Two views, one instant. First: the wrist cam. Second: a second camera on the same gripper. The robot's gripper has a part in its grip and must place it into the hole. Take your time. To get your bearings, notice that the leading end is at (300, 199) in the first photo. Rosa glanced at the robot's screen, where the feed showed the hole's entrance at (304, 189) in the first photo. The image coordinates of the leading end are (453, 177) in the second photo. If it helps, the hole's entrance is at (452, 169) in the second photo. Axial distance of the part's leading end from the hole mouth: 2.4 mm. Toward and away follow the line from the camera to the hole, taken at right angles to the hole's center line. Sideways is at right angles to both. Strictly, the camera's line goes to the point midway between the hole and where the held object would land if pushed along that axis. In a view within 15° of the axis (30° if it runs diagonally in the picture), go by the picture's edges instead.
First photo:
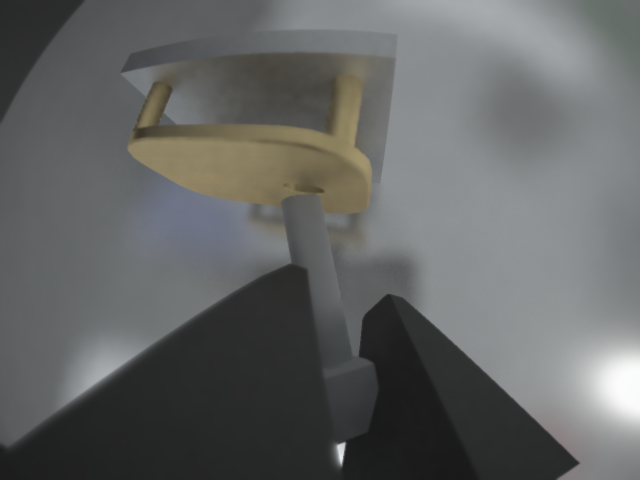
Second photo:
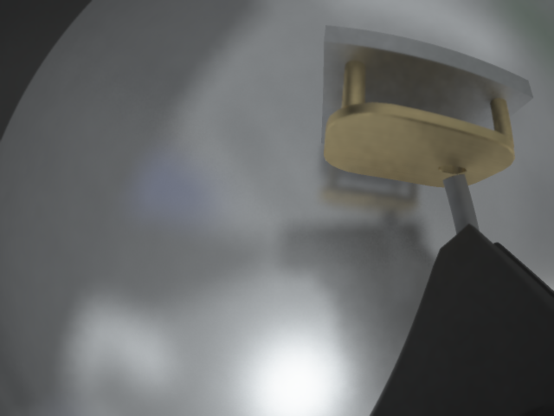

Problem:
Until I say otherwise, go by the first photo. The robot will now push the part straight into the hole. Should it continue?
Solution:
Not yet. Tilt the part's tail end 21° left and 6° away from the camera, pivoting on its leading end. Turn it 27° counterclockwise, as seen from its tail end. Shift the part 1 mm away from the camera. Then guide it straight in.
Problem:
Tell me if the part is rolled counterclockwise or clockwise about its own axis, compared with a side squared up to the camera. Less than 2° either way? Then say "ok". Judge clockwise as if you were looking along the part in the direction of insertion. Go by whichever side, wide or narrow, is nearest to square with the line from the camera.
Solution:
Clockwise
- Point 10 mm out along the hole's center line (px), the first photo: (295, 236)
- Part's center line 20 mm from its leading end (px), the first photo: (319, 298)
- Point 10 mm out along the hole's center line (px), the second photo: (452, 204)
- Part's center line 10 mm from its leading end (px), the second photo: (463, 212)
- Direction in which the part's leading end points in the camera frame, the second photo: [-0.20, -0.96, 0.20]
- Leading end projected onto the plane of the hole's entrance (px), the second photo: (453, 168)
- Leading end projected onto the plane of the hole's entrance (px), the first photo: (302, 188)
